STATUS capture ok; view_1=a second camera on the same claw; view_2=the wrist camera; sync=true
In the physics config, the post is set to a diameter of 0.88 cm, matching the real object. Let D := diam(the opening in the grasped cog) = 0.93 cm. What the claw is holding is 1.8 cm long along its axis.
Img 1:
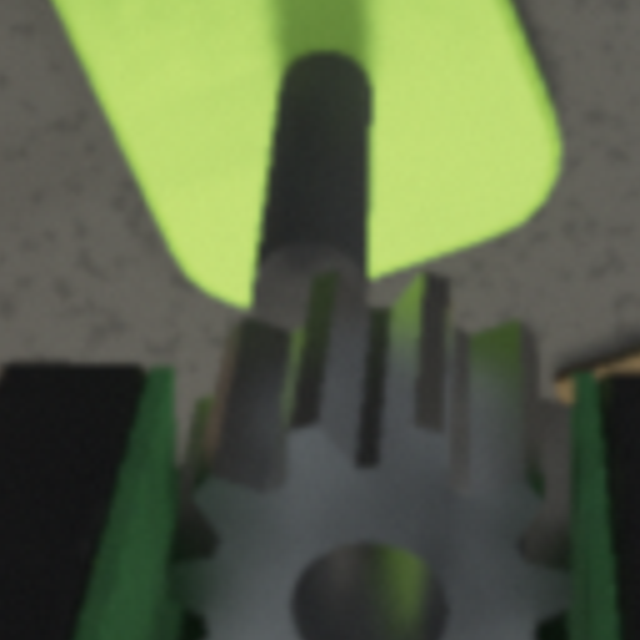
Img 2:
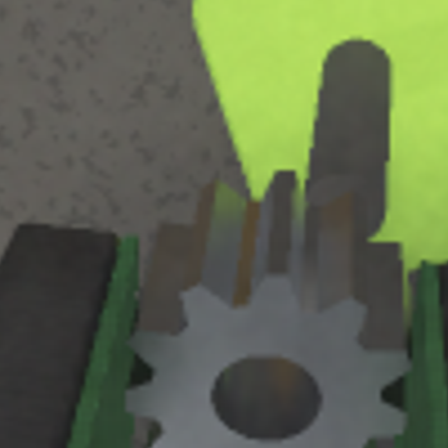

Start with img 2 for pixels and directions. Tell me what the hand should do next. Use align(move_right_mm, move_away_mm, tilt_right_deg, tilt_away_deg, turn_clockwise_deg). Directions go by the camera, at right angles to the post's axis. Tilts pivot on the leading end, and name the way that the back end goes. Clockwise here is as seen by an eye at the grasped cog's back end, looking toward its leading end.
align(5.7, 0.6, -2, 0, 0)
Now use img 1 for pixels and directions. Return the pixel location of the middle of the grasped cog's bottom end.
(383, 436)
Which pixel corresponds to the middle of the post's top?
(309, 296)
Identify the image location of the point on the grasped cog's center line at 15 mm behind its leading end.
(371, 582)
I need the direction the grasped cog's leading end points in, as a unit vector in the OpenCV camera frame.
[0.05, -0.32, 0.95]
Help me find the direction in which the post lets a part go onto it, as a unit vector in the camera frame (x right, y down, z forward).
[0.01, -0.33, 0.95]
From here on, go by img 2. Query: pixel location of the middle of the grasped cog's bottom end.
(276, 286)
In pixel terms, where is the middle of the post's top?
(343, 210)
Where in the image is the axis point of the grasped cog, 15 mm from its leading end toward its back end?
(267, 381)
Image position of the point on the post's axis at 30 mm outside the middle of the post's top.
(327, 382)
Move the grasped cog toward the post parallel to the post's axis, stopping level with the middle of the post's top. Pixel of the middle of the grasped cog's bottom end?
(290, 198)
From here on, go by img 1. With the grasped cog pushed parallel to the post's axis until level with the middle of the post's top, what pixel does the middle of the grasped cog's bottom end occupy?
(385, 304)
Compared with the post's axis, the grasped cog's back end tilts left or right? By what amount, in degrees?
left, 2 deg
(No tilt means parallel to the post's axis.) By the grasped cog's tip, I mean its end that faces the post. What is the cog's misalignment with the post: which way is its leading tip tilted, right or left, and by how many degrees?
Right, 2 degrees
